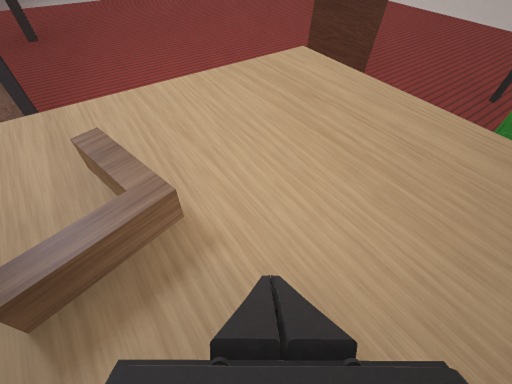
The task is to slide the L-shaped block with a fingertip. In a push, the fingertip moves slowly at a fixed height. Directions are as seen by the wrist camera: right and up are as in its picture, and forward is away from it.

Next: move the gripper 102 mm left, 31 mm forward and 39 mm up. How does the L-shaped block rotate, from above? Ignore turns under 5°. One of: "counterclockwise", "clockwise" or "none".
none
